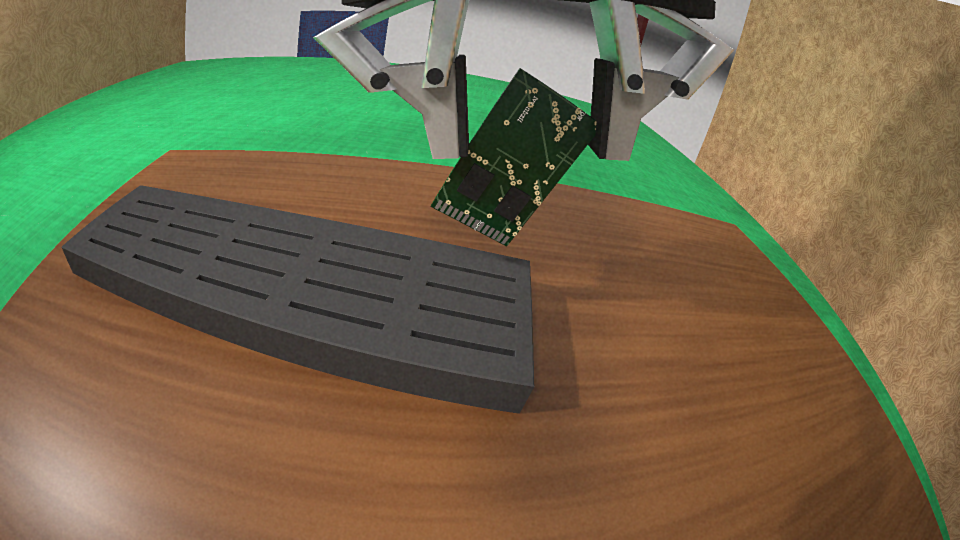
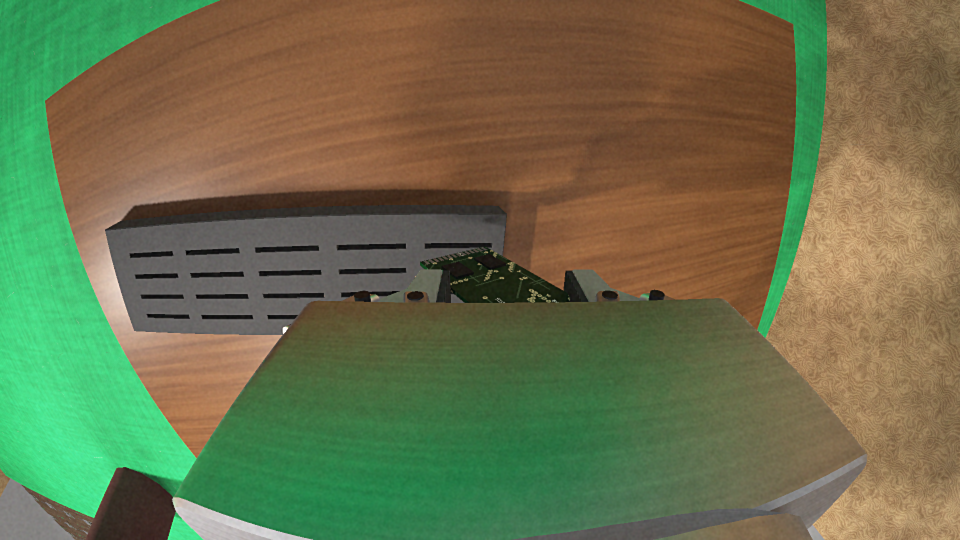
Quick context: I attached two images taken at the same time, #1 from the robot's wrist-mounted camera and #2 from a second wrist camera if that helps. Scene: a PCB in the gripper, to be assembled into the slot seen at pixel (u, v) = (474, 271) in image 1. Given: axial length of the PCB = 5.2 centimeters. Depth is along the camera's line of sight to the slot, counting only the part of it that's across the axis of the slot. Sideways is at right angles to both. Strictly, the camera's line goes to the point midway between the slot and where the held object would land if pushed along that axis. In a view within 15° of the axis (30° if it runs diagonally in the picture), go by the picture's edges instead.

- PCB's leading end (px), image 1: (469, 226)
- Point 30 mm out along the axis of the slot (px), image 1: (492, 197)
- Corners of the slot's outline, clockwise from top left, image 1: (433, 261), (516, 278), (516, 282), (432, 264)
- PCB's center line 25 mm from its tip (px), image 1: (510, 168)
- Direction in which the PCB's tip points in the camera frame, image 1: [-0.52, 0.67, 0.53]
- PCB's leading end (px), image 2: (453, 255)
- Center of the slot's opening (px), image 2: (459, 245)
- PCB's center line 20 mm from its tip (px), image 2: (480, 273)
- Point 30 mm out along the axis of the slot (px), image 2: (472, 273)
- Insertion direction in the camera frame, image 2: [-0.22, -0.40, 0.89]
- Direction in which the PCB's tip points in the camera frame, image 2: [-0.54, -0.36, 0.76]
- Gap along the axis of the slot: 17 mm
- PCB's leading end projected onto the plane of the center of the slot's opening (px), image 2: (447, 241)
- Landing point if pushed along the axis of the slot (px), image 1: (461, 265)
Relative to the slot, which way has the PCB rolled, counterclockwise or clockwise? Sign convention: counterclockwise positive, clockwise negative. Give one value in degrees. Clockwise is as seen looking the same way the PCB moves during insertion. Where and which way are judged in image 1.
4
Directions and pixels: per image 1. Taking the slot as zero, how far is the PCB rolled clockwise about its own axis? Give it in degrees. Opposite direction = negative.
-4
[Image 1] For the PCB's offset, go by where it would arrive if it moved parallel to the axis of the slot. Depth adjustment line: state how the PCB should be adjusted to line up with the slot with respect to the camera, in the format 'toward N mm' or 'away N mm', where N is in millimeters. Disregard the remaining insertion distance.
toward 2 mm
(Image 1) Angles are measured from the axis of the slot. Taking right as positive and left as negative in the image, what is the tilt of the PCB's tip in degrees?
-20°
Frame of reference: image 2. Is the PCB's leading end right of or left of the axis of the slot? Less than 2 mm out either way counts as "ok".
Left
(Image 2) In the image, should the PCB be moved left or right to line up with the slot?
Right
